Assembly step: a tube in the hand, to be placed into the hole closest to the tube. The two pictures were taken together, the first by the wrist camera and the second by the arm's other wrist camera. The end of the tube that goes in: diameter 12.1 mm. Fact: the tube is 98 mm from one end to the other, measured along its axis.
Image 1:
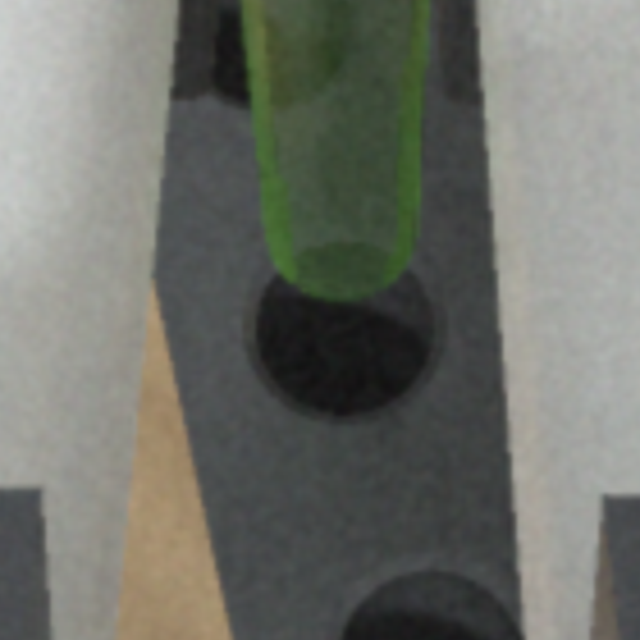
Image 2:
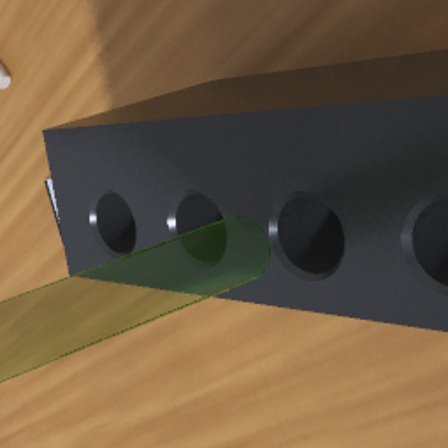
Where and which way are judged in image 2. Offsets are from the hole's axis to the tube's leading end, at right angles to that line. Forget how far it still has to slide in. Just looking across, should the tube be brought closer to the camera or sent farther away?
closer
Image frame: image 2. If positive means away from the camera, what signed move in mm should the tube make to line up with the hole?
-3.6 mm
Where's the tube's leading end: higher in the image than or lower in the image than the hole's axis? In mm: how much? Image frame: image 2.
higher, 2.2 mm
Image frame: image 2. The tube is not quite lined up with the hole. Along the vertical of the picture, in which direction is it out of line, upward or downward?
Upward
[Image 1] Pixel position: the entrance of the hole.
(344, 322)
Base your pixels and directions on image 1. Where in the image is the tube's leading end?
(341, 230)
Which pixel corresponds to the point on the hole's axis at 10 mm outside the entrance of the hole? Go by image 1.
(343, 282)
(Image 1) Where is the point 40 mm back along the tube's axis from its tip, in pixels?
(335, 18)
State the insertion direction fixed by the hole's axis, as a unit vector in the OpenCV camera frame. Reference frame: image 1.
[0.02, 0.50, 0.87]
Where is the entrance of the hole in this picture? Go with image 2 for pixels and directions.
(305, 236)
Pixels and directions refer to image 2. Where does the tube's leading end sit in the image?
(246, 246)
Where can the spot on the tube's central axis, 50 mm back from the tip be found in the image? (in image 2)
(18, 335)
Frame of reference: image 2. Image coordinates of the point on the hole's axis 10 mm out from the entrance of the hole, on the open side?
(265, 252)
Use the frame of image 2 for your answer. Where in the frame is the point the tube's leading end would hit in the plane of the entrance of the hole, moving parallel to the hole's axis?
(286, 231)
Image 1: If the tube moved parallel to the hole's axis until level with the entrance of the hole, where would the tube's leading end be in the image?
(342, 272)
